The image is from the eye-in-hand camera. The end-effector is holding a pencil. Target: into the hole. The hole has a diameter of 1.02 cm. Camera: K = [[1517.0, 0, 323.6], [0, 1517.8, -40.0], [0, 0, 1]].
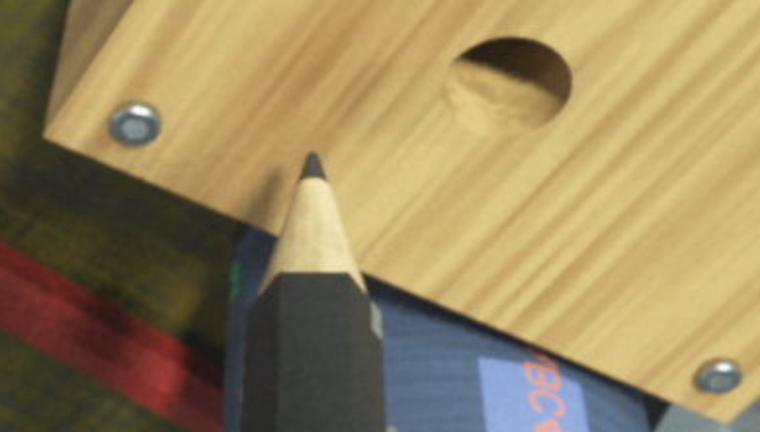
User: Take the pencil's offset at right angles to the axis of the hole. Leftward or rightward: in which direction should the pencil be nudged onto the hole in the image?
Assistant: Rightward

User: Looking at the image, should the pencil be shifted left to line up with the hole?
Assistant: No

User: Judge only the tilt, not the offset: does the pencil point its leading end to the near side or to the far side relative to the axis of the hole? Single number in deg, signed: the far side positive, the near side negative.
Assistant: 0

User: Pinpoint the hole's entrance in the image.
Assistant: (506, 87)

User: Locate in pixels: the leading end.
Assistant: (312, 156)

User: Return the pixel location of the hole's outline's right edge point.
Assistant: (572, 82)

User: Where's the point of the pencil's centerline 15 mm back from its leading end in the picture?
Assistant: (313, 312)

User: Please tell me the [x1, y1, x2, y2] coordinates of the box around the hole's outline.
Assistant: [441, 36, 572, 136]

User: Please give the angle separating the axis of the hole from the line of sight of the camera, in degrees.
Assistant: 41°

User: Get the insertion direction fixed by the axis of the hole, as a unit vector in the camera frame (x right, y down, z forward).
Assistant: [-0.01, -0.58, 0.81]

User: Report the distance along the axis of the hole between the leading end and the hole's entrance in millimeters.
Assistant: 7.0 mm

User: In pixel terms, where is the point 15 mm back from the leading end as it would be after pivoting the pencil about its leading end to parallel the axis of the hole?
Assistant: (313, 312)

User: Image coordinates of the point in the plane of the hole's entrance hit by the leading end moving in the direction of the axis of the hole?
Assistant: (312, 94)
